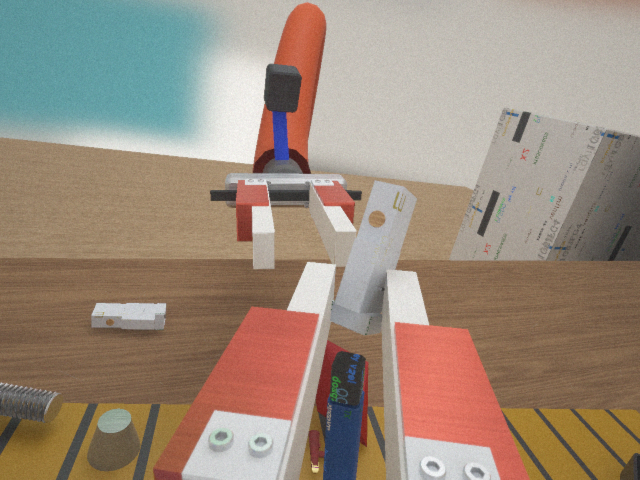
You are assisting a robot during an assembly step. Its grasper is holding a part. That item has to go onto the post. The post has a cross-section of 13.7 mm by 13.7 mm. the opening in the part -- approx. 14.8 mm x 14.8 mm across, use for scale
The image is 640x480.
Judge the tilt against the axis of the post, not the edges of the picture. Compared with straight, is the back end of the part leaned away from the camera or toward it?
Away from the camera

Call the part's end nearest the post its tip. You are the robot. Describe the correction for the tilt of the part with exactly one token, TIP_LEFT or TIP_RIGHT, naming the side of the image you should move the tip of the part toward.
TIP_RIGHT

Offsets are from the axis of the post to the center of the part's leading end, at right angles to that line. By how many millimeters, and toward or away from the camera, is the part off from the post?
2.7 mm away from the camera.

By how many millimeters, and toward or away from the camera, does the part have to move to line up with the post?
2.7 mm toward the camera.
